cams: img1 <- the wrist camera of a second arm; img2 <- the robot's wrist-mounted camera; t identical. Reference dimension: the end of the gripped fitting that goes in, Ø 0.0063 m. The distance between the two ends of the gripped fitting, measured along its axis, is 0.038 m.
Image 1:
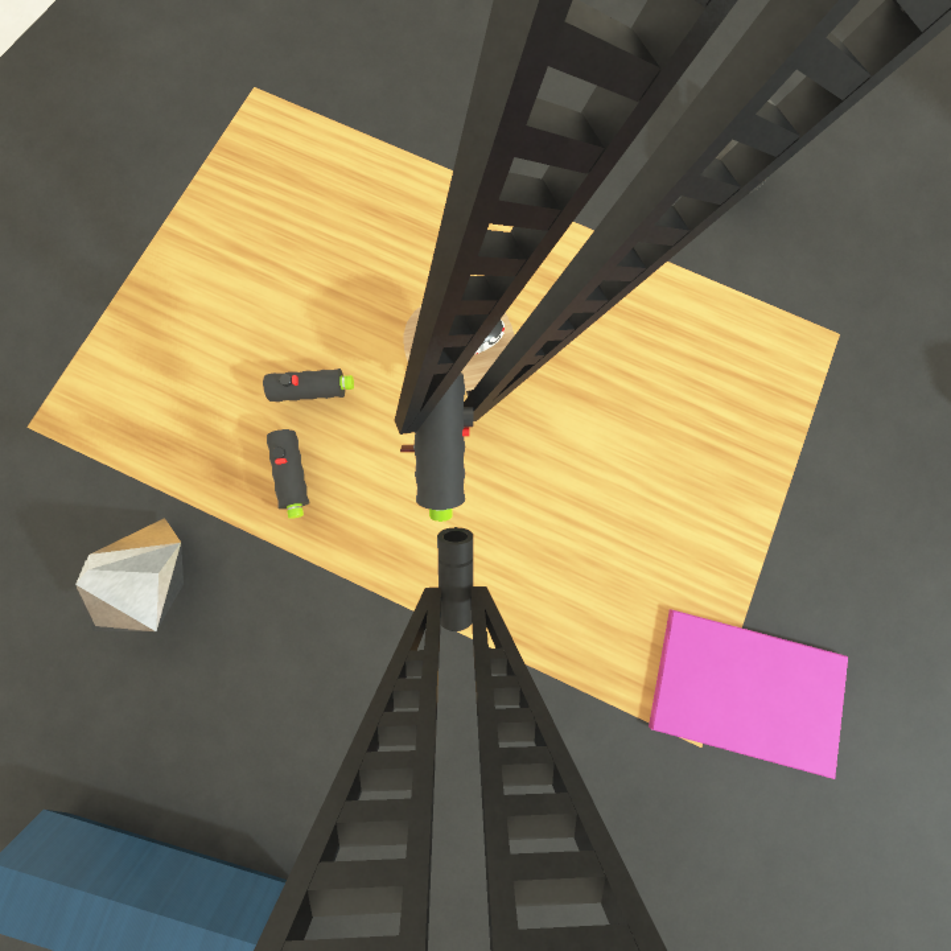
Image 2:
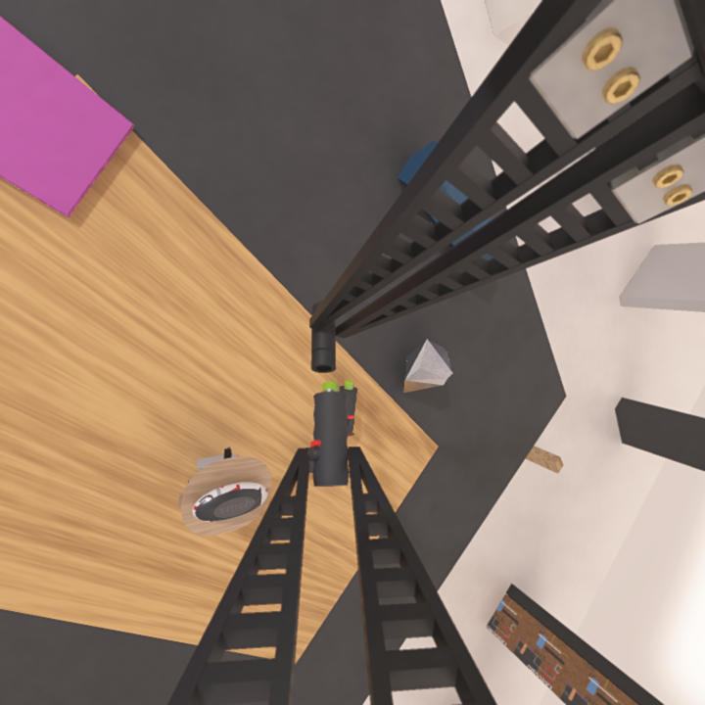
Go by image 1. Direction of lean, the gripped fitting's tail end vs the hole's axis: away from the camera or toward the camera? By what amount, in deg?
0.0°

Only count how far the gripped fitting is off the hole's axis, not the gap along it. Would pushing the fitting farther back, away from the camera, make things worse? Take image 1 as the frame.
Yes

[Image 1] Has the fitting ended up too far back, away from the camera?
Yes
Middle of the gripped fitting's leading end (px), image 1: (441, 516)
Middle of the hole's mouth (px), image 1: (455, 535)
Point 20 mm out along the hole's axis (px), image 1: (454, 466)
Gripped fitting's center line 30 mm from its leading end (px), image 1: (438, 406)
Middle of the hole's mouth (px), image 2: (323, 368)
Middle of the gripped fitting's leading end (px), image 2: (330, 383)
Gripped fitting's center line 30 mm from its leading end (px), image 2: (330, 462)
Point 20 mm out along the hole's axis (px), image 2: (323, 418)
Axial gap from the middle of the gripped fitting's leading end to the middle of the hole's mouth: 5 mm
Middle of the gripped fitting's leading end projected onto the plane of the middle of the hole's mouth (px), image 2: (329, 371)
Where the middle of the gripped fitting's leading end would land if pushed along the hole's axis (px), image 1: (441, 533)

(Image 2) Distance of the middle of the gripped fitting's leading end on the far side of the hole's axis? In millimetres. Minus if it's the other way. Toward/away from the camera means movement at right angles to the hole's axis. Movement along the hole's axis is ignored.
+3
